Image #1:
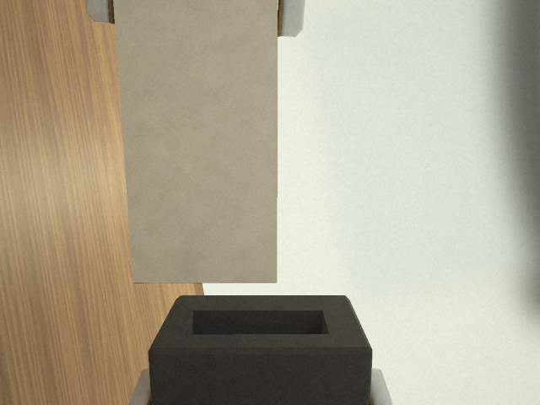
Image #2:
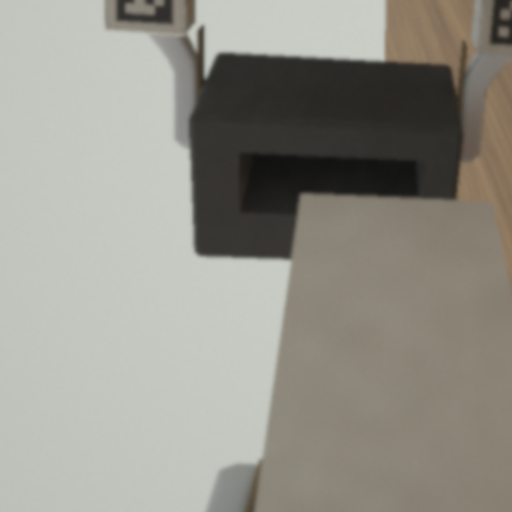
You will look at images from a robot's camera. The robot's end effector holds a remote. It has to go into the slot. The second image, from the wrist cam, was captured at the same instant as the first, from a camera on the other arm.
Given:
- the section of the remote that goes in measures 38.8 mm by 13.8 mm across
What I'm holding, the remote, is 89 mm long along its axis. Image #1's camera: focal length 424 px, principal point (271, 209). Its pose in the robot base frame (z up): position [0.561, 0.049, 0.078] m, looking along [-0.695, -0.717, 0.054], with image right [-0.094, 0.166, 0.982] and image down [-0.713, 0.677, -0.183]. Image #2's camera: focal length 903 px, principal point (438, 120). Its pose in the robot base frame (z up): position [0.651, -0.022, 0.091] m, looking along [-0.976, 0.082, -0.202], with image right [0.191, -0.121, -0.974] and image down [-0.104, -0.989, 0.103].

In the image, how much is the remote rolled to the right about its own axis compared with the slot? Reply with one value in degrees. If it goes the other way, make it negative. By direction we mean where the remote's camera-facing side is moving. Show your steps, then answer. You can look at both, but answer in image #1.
Across its tip, its midline runs from (140, 274) to (276, 274)
Matched to the slot, that would run from (140, 274) to (276, 274)
So it's rolled about 0°
Answer: 0
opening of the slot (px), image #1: (256, 321)
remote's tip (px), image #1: (208, 274)
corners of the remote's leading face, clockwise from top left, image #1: (147, 266), (276, 266), (277, 283), (132, 283)
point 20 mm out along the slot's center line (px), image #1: (256, 255)
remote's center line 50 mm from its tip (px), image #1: (202, 93)
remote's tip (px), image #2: (395, 225)
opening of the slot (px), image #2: (332, 186)
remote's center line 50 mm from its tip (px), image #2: (401, 402)
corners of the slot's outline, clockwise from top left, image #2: (238, 152), (426, 160), (421, 219), (239, 212)
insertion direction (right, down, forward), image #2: [-0.06, -0.45, 0.89]
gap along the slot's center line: 14.4 mm
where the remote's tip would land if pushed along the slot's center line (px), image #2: (394, 189)
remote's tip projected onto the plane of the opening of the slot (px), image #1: (210, 321)
